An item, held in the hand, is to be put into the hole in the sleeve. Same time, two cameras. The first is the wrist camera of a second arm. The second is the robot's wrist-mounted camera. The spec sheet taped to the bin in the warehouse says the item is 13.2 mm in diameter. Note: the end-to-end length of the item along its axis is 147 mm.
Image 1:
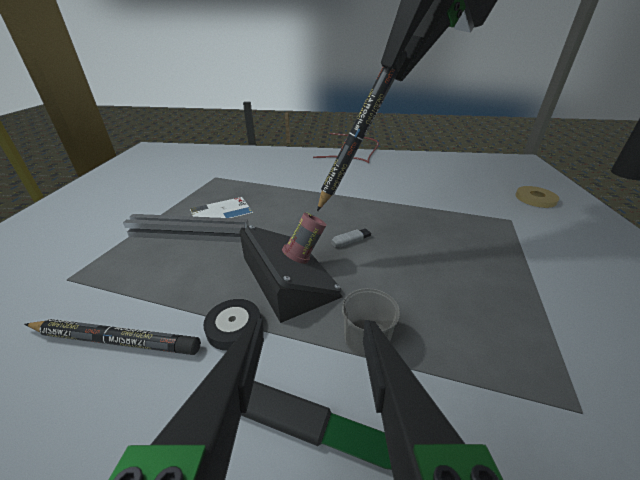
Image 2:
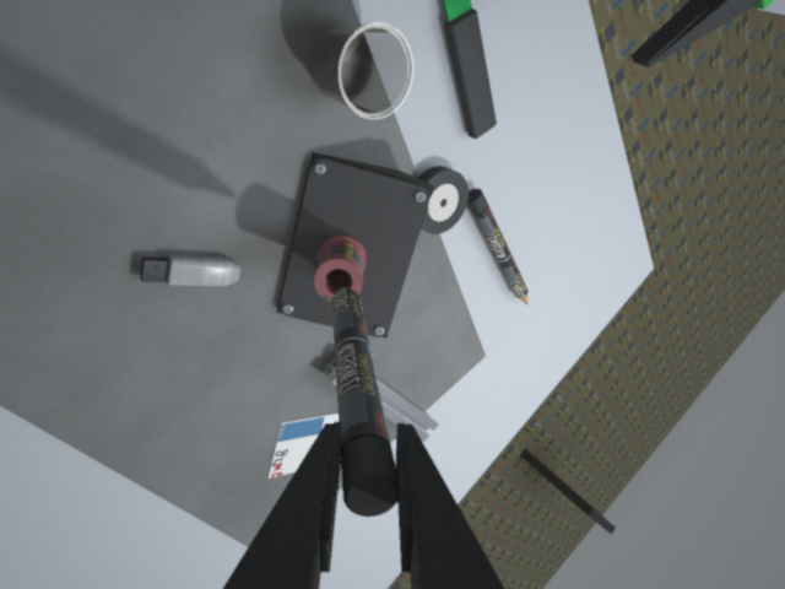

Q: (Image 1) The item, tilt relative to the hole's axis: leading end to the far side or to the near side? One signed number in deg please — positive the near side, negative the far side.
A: -5
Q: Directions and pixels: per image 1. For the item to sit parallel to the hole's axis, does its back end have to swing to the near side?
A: No
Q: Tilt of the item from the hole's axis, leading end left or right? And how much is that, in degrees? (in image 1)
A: Right, 1 degree
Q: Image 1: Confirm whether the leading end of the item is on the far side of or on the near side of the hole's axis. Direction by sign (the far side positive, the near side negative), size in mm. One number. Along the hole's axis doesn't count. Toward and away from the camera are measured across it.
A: -2.6
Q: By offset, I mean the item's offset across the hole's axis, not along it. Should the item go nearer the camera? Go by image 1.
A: No
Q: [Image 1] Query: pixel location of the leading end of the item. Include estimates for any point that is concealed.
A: [317, 211]
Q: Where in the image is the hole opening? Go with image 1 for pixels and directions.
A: [315, 219]
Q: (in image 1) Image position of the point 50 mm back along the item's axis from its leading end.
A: [342, 162]
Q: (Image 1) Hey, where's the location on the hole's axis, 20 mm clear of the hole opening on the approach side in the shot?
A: [325, 200]
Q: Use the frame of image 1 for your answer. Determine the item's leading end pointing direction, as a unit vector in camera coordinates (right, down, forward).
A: [-0.45, 0.82, 0.34]
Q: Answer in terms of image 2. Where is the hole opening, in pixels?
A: [338, 282]
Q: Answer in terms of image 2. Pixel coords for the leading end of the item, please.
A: [344, 287]
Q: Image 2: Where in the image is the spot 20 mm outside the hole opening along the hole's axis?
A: [336, 296]
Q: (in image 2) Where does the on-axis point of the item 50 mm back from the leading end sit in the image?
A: [349, 327]
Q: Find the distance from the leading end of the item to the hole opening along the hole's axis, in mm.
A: 8.4 mm
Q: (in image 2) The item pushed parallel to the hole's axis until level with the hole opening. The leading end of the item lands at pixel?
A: [344, 282]
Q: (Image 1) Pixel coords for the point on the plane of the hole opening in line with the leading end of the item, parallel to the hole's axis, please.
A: [313, 218]
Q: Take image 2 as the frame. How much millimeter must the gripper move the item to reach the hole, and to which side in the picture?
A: 3.2 mm to the left
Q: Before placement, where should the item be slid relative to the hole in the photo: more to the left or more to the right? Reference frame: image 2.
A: It should be slid more to the left.
